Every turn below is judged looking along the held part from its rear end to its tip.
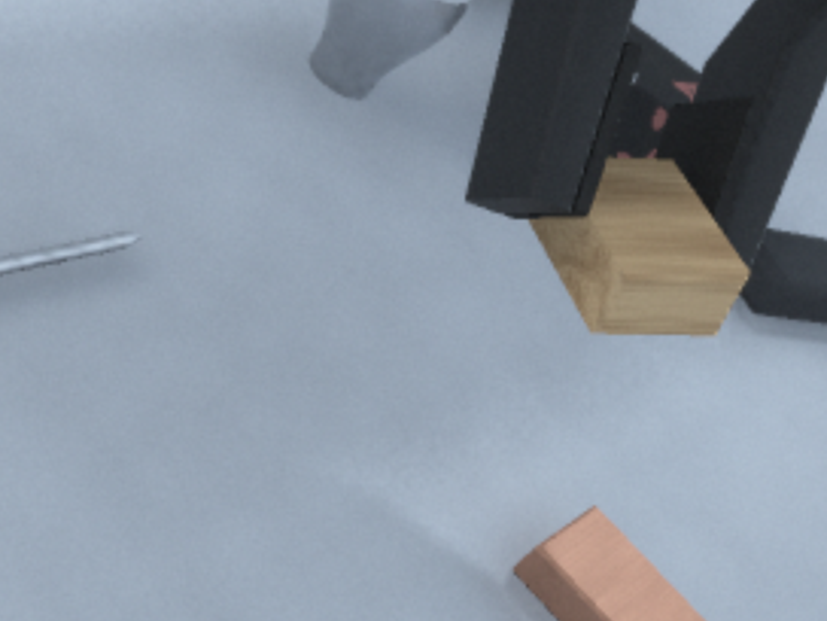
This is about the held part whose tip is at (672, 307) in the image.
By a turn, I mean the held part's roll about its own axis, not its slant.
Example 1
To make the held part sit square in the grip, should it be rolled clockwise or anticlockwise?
Anticlockwise
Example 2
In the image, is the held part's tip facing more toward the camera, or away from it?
Toward
